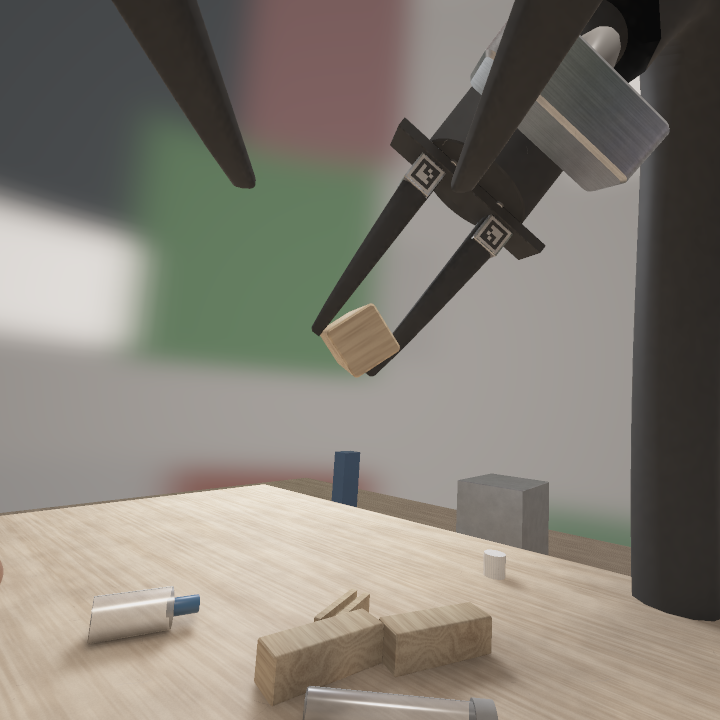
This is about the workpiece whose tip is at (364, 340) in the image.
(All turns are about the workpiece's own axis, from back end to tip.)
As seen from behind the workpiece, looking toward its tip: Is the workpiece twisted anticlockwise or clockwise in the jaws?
anticlockwise
